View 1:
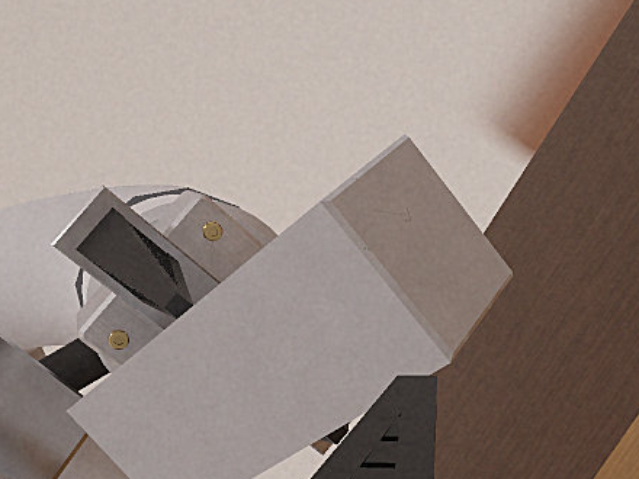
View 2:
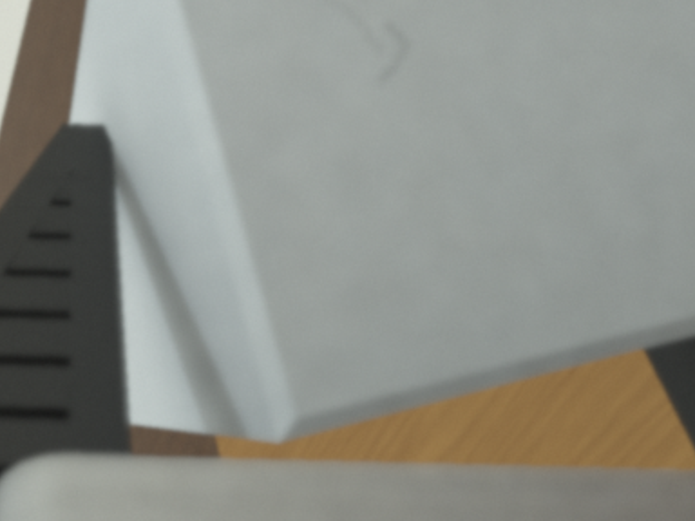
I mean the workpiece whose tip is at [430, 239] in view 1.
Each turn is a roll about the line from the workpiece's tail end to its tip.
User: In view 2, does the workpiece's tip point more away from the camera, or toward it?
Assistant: away
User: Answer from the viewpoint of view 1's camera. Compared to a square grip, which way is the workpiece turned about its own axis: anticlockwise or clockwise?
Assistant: clockwise
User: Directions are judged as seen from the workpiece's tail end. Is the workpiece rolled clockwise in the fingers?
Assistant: no
